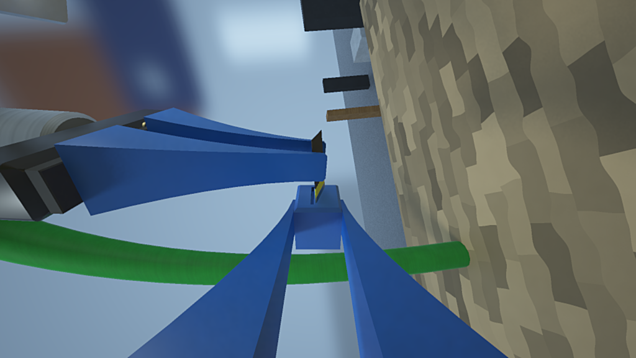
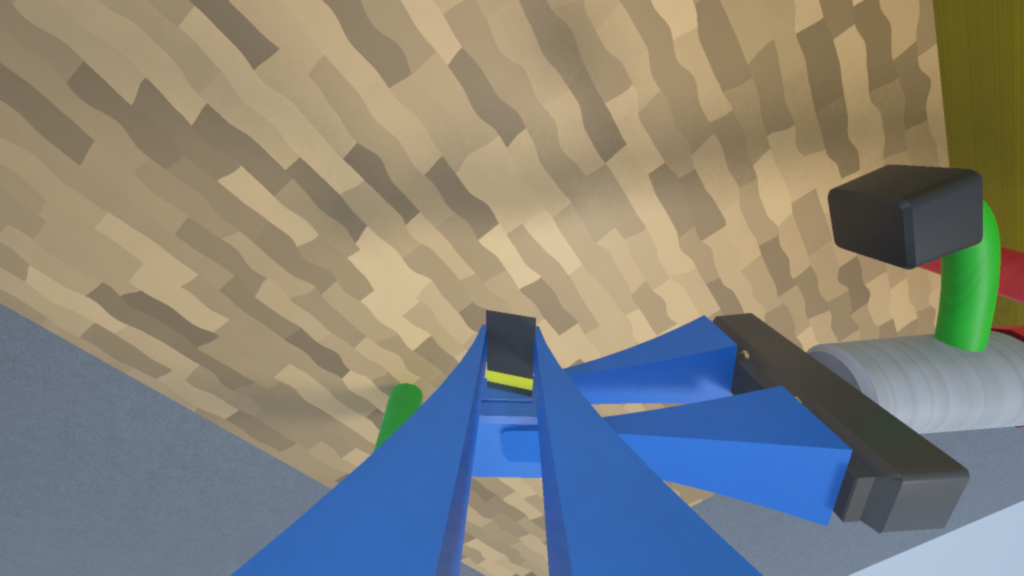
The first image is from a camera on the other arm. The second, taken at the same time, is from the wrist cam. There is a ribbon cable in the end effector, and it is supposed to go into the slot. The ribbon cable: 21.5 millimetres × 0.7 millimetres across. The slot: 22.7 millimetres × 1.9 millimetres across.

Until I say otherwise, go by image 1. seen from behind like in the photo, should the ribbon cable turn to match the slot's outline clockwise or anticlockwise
anticlockwise
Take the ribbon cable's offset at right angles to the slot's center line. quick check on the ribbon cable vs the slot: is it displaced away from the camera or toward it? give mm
toward the camera, 1.0 mm
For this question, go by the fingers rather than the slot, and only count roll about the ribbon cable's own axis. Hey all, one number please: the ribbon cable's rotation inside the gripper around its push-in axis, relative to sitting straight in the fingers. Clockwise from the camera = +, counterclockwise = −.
16°
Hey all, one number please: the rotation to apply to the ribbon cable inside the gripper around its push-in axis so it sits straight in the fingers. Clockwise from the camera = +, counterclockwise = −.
-16°
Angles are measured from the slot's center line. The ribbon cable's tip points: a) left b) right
b
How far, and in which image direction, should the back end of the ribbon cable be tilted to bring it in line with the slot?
3° to the right
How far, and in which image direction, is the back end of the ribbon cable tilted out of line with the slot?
3° to the left
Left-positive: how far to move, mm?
5.3 mm
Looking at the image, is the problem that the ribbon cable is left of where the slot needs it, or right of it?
It's right of it.
